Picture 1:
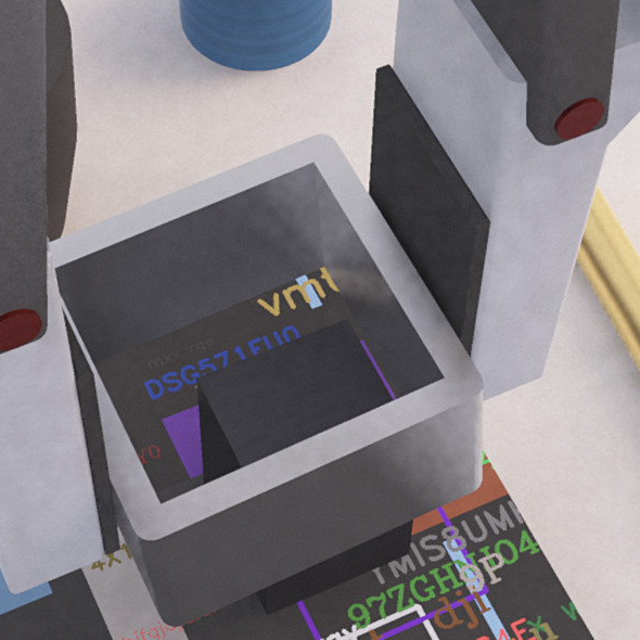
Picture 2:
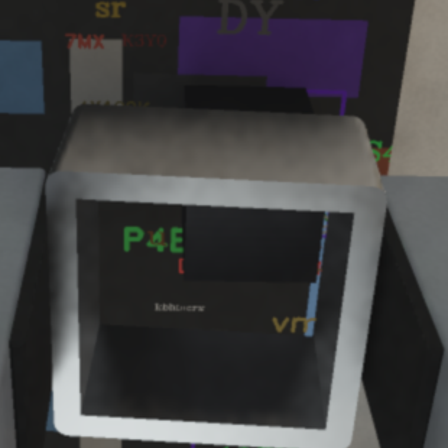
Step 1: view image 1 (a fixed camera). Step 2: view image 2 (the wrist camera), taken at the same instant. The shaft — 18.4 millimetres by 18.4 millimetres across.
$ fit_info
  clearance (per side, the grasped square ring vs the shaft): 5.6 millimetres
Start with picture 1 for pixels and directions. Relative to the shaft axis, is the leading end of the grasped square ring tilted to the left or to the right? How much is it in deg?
right, 4°
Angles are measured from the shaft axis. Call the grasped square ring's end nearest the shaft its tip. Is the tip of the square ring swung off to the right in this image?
Yes.
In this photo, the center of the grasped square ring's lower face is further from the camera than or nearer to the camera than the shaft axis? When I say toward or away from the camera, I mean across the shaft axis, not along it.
nearer
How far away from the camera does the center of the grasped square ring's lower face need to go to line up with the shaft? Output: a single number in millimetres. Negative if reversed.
2.7
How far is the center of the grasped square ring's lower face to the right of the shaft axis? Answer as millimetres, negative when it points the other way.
-5.3
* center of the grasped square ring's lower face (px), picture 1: (258, 421)
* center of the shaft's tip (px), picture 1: (307, 413)
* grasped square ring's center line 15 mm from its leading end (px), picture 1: (245, 345)
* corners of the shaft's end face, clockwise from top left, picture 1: (196, 377), (347, 318), (421, 449), (265, 514)
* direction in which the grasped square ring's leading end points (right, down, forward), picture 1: [0.04, 0.58, 0.81]
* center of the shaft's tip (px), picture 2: (254, 224)
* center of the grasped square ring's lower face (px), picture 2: (211, 237)
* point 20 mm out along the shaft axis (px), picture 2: (269, 314)
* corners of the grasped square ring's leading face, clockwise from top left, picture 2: (71, 102), (366, 115), (334, 356), (76, 341)
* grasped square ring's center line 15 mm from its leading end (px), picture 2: (208, 300)
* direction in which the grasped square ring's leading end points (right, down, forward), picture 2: [0.06, -0.47, 0.88]
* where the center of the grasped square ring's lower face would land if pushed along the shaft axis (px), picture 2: (210, 225)
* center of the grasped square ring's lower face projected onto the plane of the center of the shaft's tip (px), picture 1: (258, 435)
